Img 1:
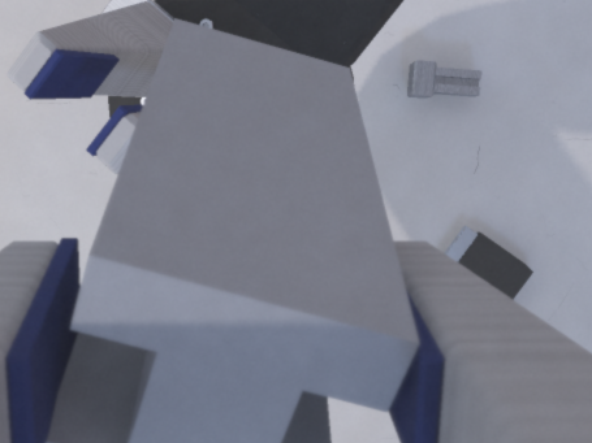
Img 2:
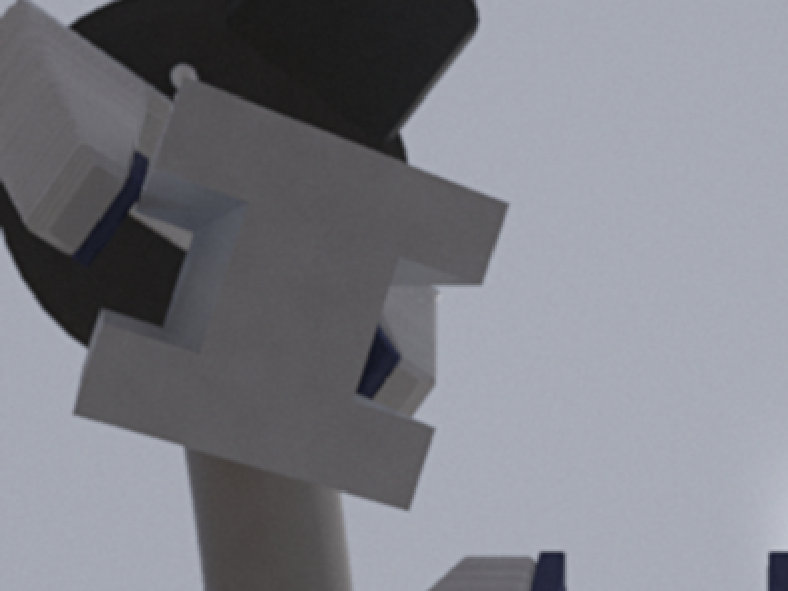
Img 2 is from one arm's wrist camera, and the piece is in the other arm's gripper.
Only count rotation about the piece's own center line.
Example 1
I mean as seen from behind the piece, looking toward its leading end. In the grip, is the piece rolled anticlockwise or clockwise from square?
Clockwise
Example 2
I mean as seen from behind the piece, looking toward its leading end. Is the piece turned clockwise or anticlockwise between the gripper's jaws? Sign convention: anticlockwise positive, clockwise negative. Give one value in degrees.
-15
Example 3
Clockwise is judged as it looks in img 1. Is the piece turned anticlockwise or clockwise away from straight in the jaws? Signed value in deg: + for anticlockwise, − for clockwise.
-15
